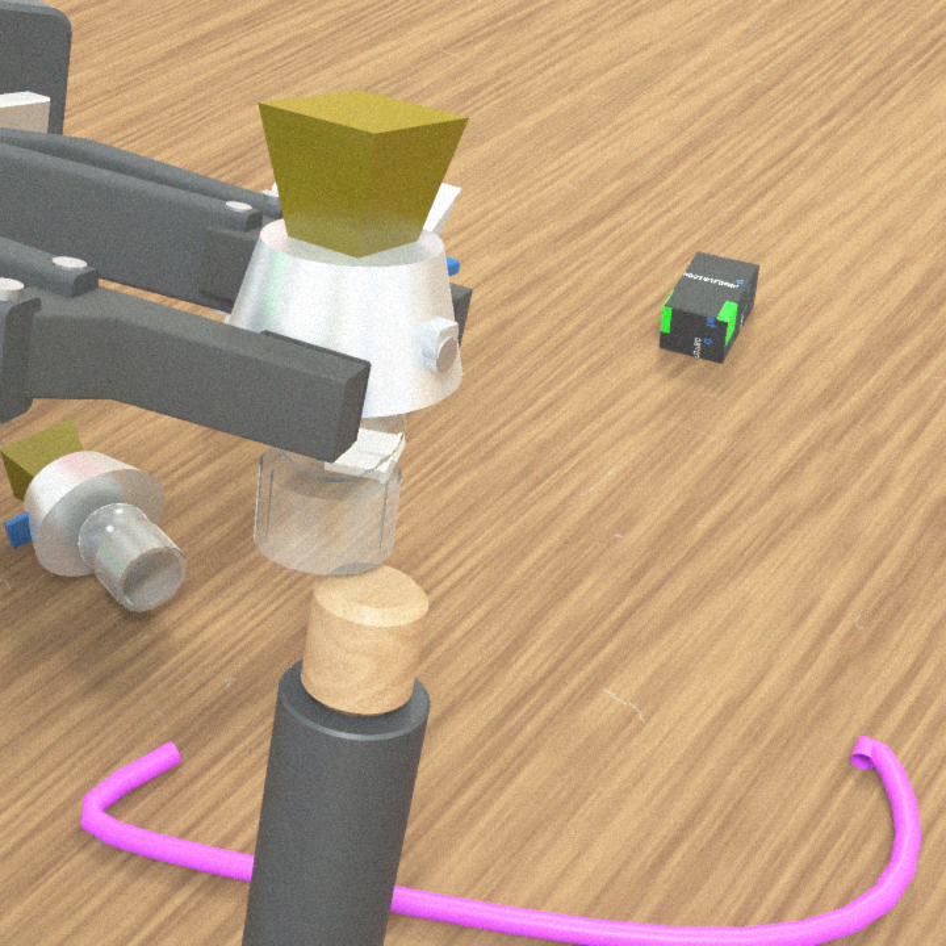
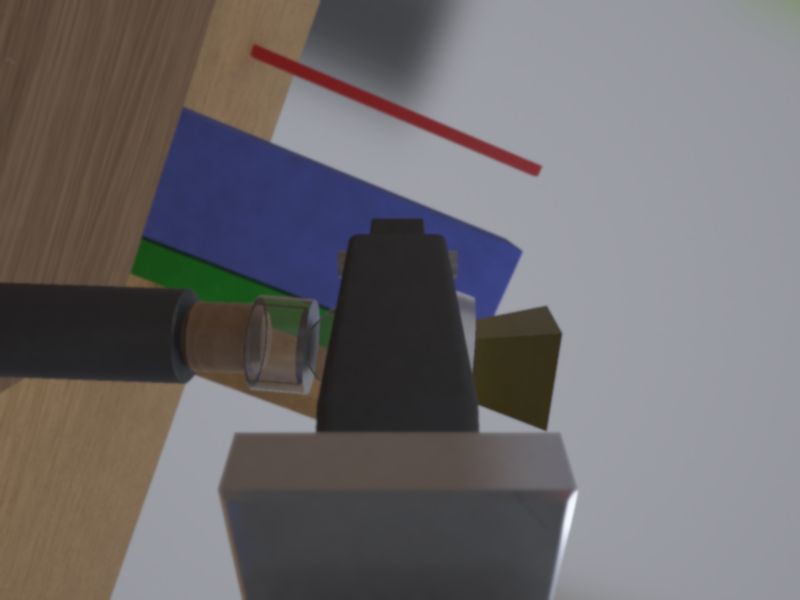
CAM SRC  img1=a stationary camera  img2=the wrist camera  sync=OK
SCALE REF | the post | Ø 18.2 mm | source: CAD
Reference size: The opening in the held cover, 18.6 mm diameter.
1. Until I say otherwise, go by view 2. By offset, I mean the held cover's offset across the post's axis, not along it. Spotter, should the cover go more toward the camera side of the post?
No

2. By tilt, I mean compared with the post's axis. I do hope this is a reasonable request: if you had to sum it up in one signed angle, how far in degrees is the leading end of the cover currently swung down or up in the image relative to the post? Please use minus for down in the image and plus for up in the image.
+3°

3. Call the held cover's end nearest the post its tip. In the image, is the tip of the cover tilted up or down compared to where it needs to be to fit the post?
up

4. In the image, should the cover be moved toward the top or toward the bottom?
Top

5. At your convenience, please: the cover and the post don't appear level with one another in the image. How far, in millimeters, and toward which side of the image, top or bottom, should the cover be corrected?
Toward the top, 0.8 mm
